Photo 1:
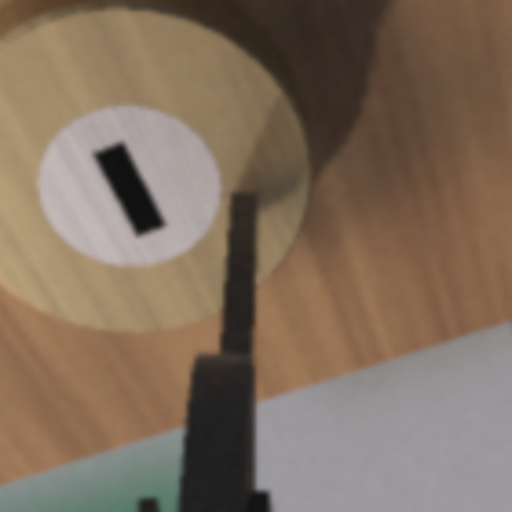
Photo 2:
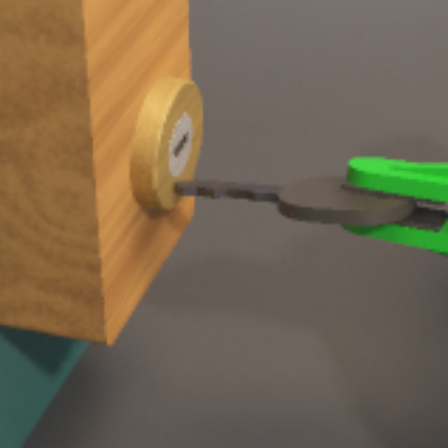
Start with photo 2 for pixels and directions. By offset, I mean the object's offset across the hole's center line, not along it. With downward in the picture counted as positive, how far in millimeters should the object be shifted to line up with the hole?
-8 mm

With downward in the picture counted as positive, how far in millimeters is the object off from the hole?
+8 mm

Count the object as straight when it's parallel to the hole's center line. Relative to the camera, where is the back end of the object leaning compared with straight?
Toward the camera

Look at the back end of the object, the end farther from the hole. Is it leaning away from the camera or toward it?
Toward it

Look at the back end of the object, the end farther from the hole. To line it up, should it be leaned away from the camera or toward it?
Away

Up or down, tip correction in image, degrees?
Up 5°

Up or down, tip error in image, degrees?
Down 5°

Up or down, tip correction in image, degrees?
Up 5°

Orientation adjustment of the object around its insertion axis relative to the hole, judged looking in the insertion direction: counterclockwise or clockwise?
counterclockwise

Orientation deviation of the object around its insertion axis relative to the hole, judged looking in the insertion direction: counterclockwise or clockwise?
clockwise
